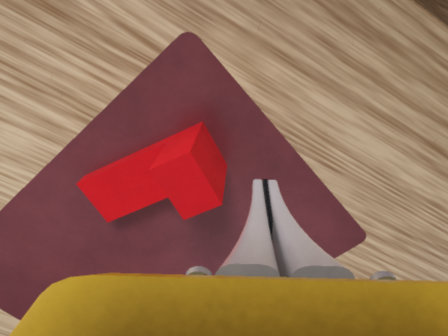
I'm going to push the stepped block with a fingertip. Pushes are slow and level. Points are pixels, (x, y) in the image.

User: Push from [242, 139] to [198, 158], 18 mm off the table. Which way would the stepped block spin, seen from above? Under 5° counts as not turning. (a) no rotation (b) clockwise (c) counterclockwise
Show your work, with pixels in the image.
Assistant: In the image, it goes mostly left.
The center of mass is at [168, 173].
The push's line passes through the center of mass.
Pushing left, through the center of mass, slides it with almost no turn.
Answer: a
